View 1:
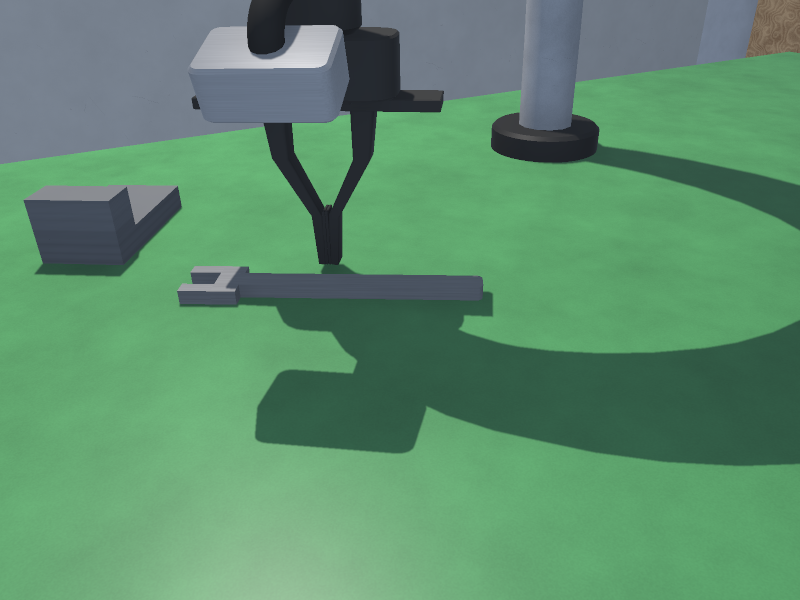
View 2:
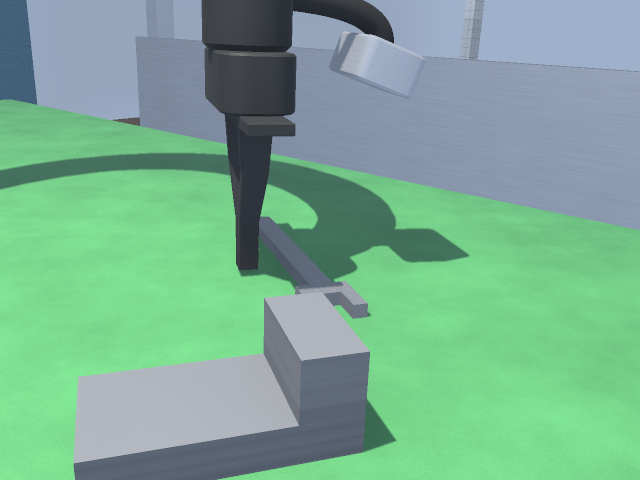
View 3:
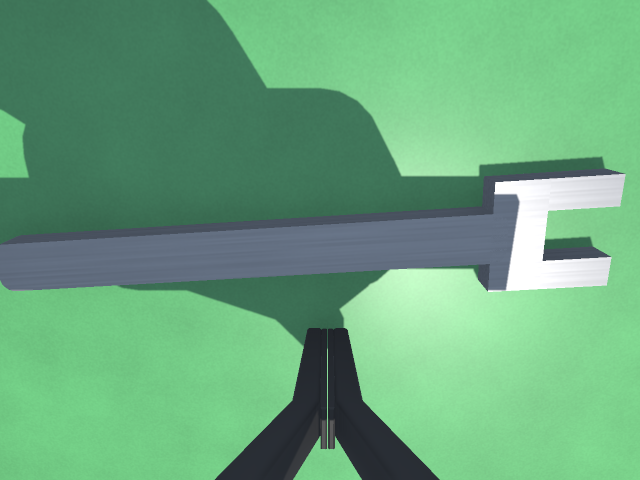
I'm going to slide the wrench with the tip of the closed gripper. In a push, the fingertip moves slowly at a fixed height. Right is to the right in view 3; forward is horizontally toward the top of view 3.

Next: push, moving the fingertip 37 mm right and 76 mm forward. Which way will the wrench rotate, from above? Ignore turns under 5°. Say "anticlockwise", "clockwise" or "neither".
anticlockwise
